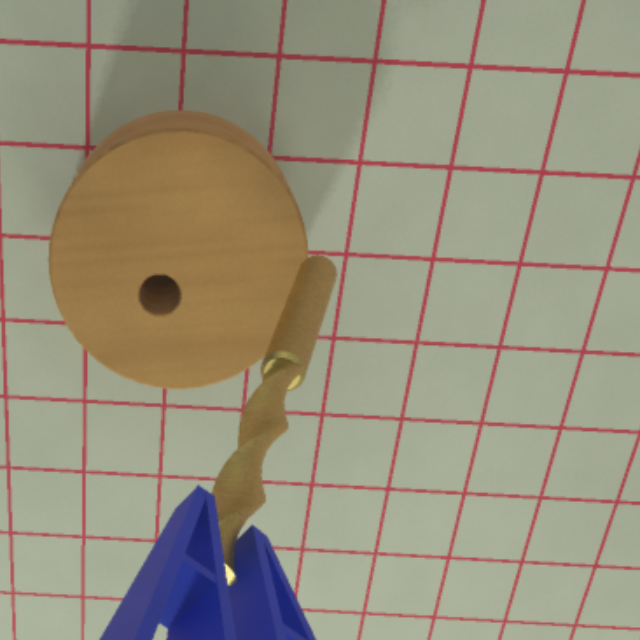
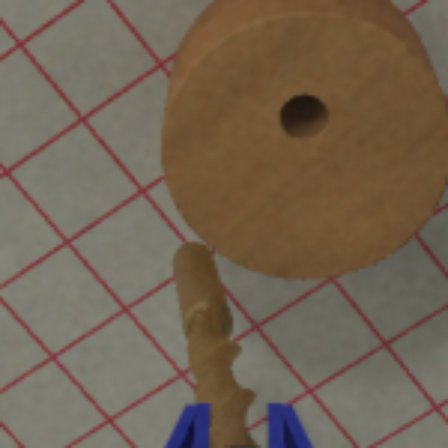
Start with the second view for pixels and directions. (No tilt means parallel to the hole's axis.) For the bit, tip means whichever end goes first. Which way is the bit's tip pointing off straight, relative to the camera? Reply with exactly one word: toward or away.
away
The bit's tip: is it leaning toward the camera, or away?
away
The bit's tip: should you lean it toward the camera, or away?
toward
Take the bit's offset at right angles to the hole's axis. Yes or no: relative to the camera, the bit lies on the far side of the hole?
Yes
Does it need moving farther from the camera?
No.
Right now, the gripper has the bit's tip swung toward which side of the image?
Left
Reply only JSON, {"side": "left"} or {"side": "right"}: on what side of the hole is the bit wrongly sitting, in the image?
{"side": "left"}
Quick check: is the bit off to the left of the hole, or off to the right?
It's off to the left.
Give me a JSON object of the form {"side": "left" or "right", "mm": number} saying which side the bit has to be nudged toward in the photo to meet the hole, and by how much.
{"side": "right", "mm": 24.3}
